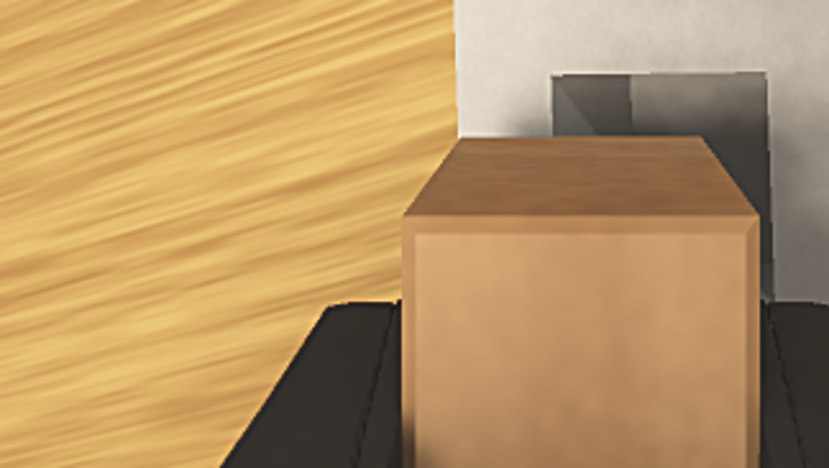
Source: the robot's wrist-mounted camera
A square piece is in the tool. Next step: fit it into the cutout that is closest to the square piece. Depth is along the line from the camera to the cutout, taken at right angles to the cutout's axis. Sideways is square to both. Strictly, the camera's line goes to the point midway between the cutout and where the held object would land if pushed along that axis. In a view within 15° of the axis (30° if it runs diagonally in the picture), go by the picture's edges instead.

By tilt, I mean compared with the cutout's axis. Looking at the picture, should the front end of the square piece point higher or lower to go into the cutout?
lower
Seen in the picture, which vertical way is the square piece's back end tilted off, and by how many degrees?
Down, 9°
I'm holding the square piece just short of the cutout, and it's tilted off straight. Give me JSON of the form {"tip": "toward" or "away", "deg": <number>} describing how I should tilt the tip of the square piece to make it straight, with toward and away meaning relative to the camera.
{"tip": "toward", "deg": 20}
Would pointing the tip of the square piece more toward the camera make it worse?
No
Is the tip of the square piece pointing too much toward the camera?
No
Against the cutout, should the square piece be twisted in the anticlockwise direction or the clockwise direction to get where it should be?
anticlockwise
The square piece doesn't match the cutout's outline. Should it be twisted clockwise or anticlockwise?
anticlockwise
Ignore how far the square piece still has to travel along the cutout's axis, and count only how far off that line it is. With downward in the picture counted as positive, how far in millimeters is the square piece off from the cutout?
+3 mm
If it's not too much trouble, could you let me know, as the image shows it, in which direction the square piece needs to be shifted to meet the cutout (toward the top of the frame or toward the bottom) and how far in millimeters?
Toward the top of the frame, 3 mm
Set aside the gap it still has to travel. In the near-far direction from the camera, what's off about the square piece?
It's too far from the camera.
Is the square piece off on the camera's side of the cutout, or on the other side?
the other side
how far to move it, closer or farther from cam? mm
closer, 6 mm
